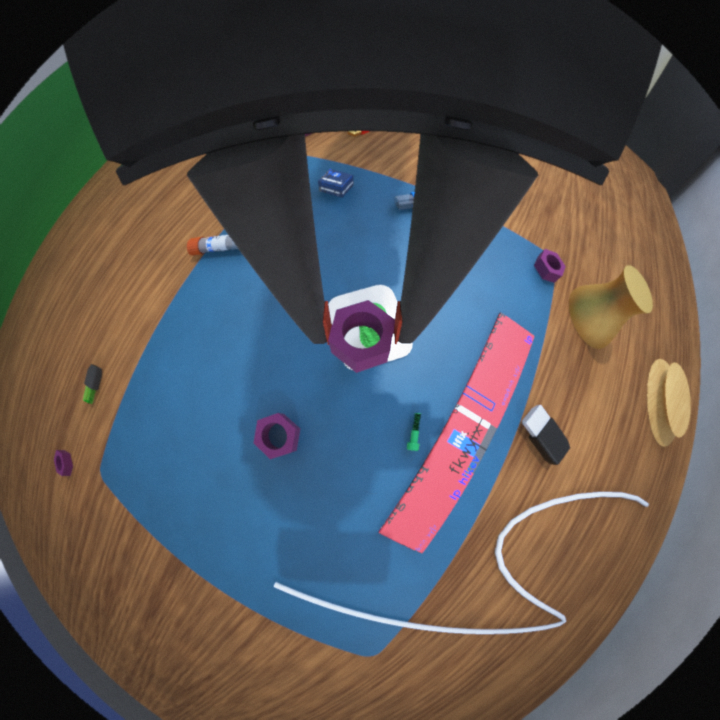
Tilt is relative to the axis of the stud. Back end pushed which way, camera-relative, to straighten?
Toward the camera.

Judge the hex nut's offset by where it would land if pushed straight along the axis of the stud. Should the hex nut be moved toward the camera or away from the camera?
away from the camera

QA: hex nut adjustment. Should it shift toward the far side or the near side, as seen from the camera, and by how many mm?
Far side, 21.2 mm

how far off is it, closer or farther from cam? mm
closer, 21.2 mm

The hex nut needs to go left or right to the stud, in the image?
Right

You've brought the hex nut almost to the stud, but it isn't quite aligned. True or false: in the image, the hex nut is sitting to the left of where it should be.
True

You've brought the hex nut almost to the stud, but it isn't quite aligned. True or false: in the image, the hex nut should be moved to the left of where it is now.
False
